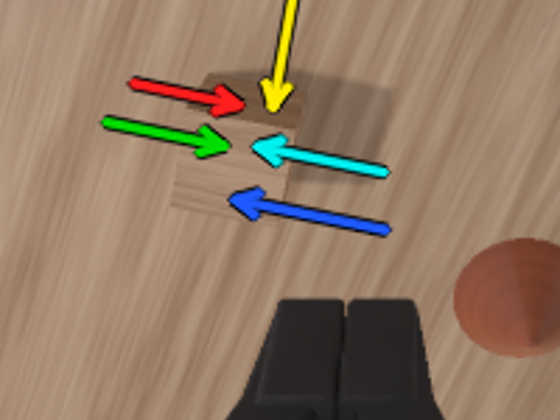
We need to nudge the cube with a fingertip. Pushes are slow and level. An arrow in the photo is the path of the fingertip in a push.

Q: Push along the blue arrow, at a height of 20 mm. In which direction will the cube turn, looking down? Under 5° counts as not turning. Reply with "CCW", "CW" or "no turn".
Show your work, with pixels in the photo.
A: The push goes from (385, 229) to (235, 199).
In the photo, it goes mostly left.
The center of mass is at (241, 147). Projected to the push's height, it's at (239, 154).
The push's line passes below the center of mass.
Pushing left, below the center of mass, turns it clockwise.
Answer: CW
